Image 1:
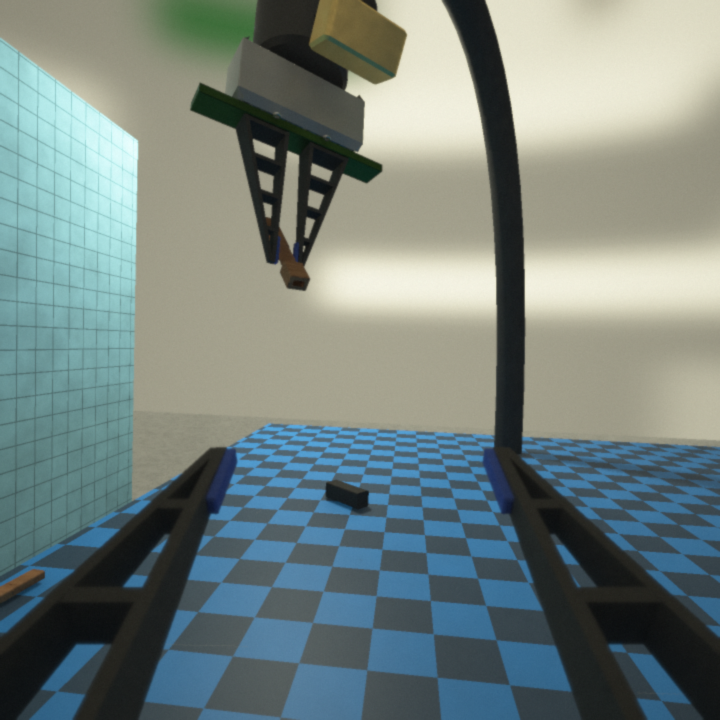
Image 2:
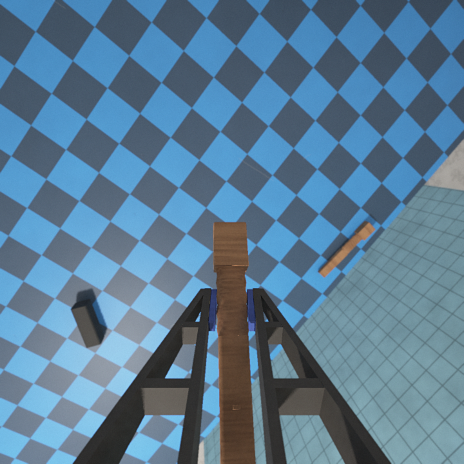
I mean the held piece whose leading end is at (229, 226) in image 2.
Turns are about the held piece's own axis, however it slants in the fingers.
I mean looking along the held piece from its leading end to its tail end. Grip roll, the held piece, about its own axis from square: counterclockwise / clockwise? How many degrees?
counterclockwise, 4.8°
